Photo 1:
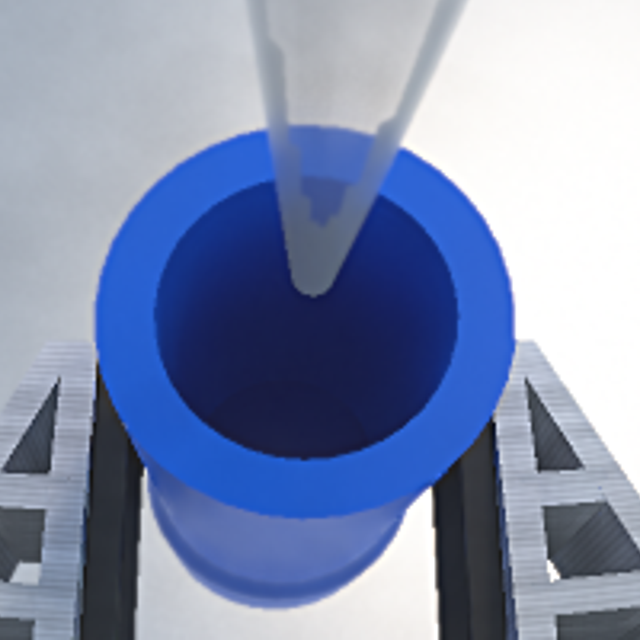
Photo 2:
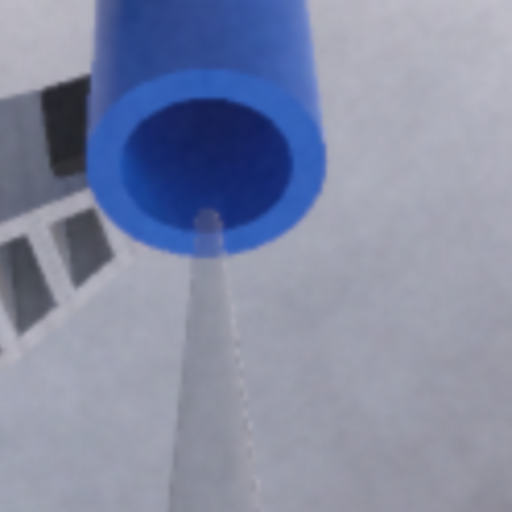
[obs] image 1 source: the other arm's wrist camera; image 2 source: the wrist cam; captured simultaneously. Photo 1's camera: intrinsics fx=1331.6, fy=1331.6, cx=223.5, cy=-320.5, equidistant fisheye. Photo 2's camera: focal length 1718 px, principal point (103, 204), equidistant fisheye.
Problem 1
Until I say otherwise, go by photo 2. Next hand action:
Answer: It's lined up and straight, so guide it straight in.
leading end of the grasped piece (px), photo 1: (312, 275)
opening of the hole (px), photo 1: (306, 314)
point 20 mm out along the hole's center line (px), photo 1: (327, 183)
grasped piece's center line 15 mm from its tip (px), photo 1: (329, 163)
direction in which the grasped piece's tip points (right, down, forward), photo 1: [0.02, 0.67, 0.74]
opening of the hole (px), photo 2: (206, 167)
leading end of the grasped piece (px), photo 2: (208, 217)
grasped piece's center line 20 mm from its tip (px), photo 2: (211, 378)
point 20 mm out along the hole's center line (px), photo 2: (210, 316)
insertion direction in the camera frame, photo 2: [0.03, -0.64, 0.77]
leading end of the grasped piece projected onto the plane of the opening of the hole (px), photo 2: (206, 167)
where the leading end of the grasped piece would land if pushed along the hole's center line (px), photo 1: (306, 314)
